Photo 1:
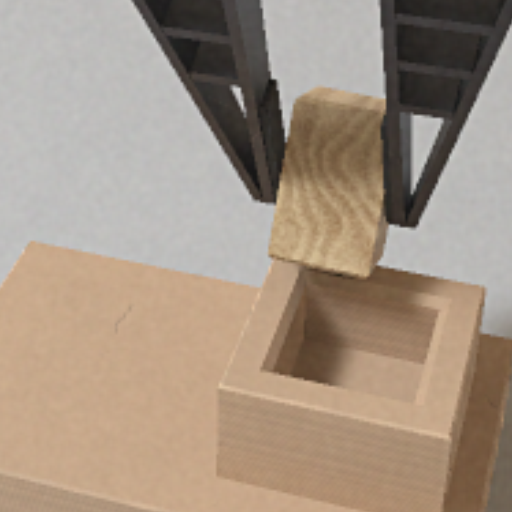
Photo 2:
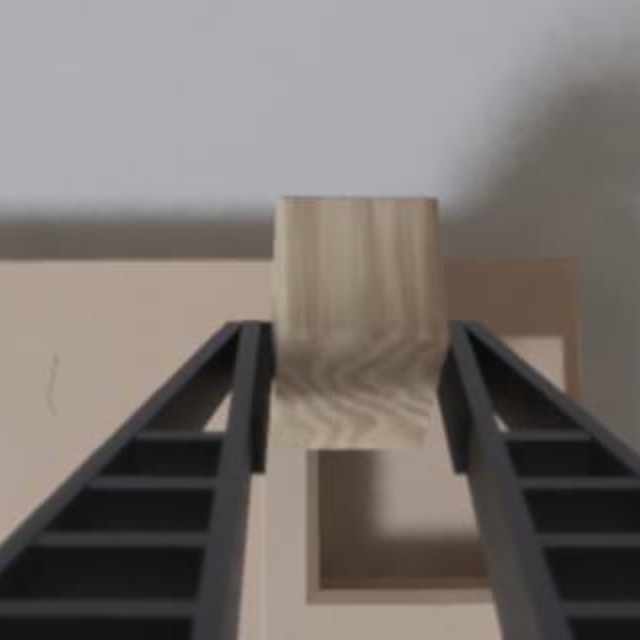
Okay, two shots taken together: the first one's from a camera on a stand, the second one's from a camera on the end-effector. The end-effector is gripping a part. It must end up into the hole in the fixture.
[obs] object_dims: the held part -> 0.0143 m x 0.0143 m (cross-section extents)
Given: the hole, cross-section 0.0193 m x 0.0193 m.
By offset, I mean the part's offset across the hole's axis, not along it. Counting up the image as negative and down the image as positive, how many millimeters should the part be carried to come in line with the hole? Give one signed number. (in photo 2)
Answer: +10.5 mm

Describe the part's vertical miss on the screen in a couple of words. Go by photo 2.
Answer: Too far up

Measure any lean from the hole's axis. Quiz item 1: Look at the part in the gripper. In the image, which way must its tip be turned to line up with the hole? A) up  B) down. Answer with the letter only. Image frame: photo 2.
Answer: A

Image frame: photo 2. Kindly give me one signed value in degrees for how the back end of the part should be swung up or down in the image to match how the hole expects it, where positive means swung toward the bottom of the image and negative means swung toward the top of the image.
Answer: +25.7°

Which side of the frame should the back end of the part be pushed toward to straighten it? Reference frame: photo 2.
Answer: Left

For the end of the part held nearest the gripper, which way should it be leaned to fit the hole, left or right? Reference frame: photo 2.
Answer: left

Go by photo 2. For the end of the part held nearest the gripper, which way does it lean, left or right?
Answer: right

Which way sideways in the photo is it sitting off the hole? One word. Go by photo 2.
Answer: left

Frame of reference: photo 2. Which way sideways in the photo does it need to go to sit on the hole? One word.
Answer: right

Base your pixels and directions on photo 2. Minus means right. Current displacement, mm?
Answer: 7.2 mm
